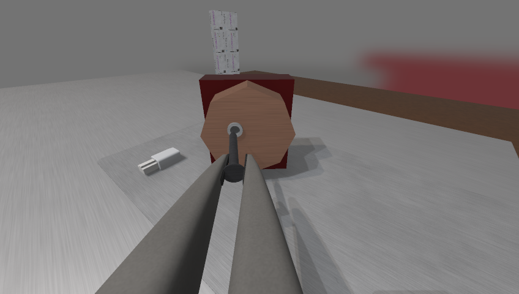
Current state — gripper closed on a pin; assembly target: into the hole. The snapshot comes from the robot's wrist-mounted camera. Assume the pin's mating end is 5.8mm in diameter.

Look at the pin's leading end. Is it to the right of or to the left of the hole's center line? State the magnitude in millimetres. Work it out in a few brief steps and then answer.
Tip at [232, 131], hole at [235, 130]
Gap along the axis ≈ 6.5 mm
Pushed straight in, it lands at [233, 127]
Its miss has a component of 1.9 px to the left
Scale that way ≈ 1.25 px/mm
Offset = 1.9 / 1.25 = 1.5 mm
Answer: left, 1.5 mm
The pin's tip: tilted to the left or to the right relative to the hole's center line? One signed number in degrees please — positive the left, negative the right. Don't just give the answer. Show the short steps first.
Tip at [232, 131]
50 mm back along its center line: [234, 172]
If it were straight, that would be at [226, 170]
The difference has a component of 8.0 px to the right
At about 1.84 px/mm, that's 8.0 / 1.84 = 4.3 mm
Its back end leans asin(4.3 / 50) = 5° that way, so its tip points to the left
Answer: +5
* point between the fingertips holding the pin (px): [237, 156]
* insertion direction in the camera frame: [-0.05, -0.50, 0.86]
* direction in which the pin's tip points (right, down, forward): [-0.13, -0.52, 0.84]
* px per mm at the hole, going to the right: 1.2
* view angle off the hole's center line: 25°
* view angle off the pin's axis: 27°
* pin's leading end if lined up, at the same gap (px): [234, 134]
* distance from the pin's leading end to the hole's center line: 2.7 mm
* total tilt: 5°
